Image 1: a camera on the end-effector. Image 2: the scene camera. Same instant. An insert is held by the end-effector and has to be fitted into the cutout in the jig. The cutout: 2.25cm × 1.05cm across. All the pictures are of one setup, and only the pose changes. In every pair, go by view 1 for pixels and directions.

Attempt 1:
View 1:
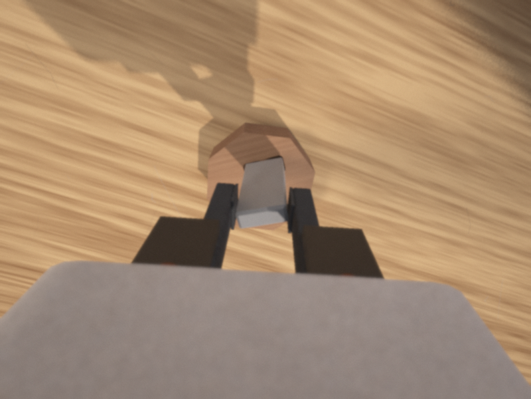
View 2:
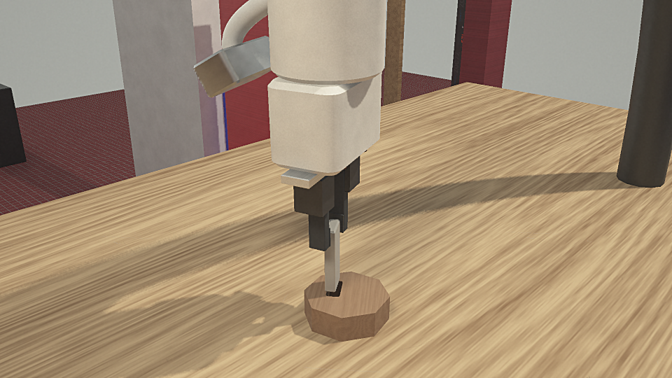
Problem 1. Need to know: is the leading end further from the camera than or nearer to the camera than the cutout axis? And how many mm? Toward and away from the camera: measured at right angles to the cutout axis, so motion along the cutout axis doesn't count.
nearer, 1.8 mm
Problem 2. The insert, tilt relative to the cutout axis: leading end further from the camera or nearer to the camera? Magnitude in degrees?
0 deg
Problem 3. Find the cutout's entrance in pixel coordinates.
(264, 168)

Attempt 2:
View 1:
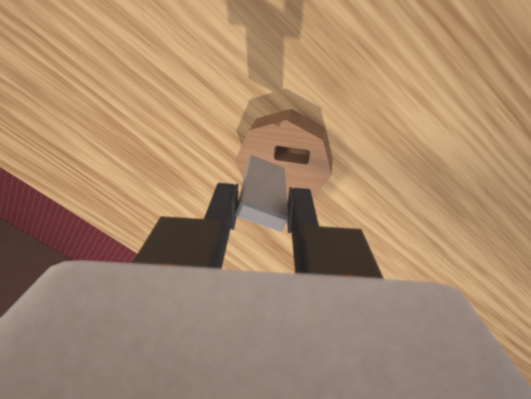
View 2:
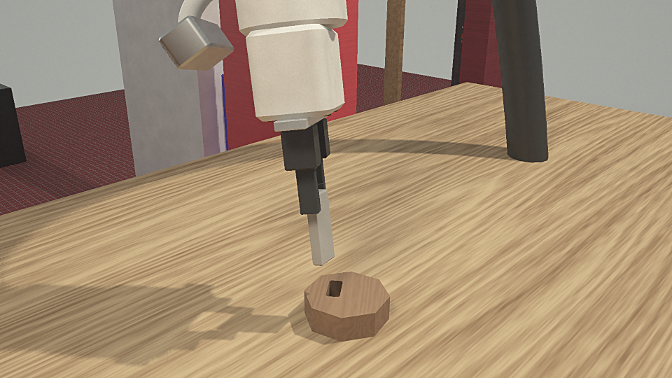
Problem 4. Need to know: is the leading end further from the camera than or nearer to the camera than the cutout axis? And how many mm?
nearer, 3.5 mm
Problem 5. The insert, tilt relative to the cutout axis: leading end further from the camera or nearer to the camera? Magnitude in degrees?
further, 10 deg
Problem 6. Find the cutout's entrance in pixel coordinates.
(291, 155)

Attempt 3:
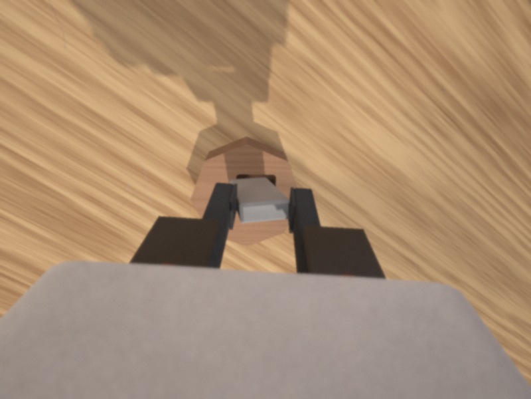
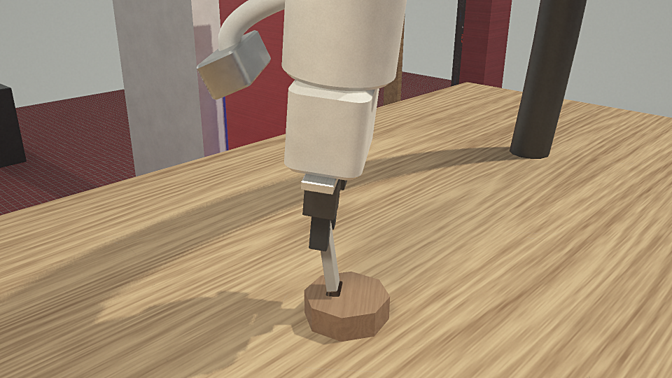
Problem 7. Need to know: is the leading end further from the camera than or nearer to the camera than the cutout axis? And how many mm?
nearer, 0.4 mm
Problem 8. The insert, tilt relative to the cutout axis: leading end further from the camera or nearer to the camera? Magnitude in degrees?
further, 9 deg
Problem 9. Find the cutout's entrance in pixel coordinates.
(255, 183)
